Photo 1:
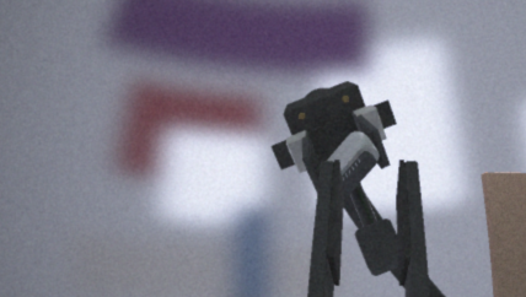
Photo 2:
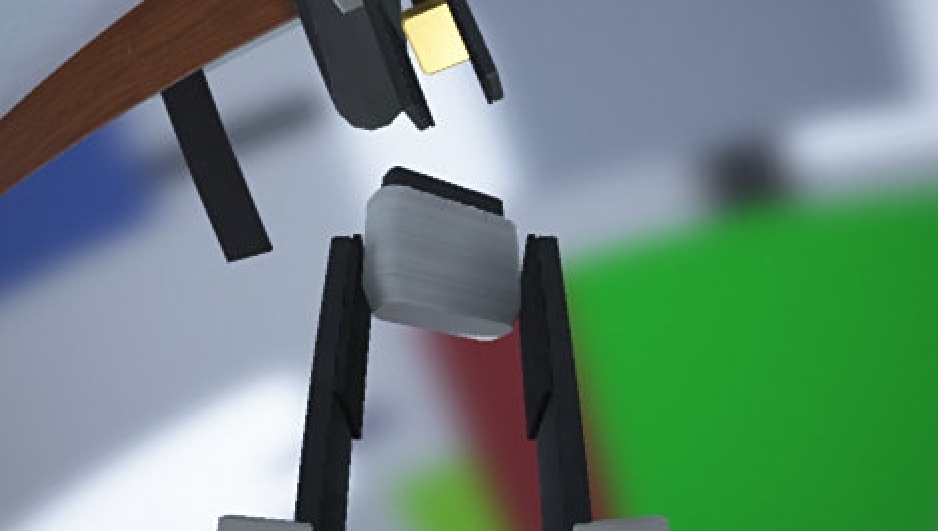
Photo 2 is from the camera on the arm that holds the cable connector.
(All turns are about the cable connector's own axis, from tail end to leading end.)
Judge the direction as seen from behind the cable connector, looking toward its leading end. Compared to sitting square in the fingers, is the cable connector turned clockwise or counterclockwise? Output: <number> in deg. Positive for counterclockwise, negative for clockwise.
-30
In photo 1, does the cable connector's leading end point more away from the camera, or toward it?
Toward
